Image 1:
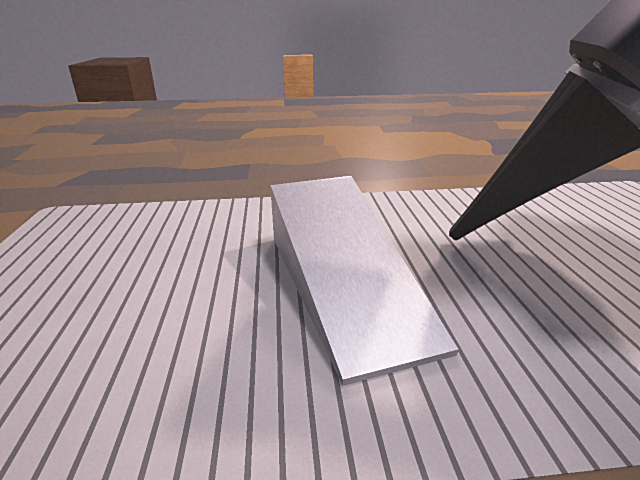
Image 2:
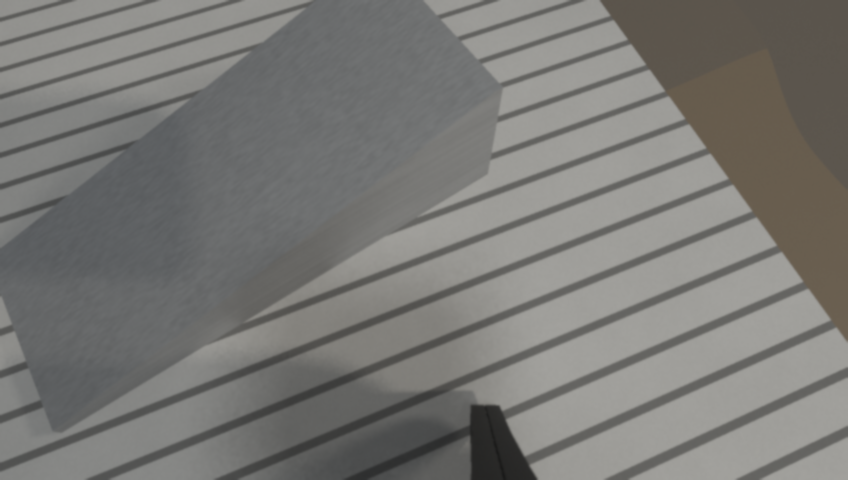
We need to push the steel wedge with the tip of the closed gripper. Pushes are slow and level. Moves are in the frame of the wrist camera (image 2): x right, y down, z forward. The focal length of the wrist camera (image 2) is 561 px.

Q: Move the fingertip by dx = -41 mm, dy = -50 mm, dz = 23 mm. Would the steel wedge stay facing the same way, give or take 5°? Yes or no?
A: Yes
